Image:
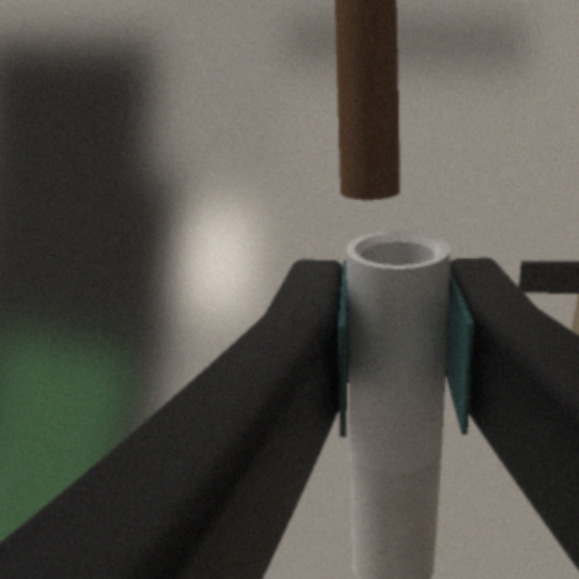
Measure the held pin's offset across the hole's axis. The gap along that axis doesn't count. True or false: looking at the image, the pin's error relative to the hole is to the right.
False

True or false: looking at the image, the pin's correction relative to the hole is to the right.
True

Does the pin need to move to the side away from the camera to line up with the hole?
No

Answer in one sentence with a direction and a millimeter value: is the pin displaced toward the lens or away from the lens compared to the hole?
It is displaced 13.8 mm away from the lens.

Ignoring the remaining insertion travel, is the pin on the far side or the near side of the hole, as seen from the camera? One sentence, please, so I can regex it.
It is on the far side.
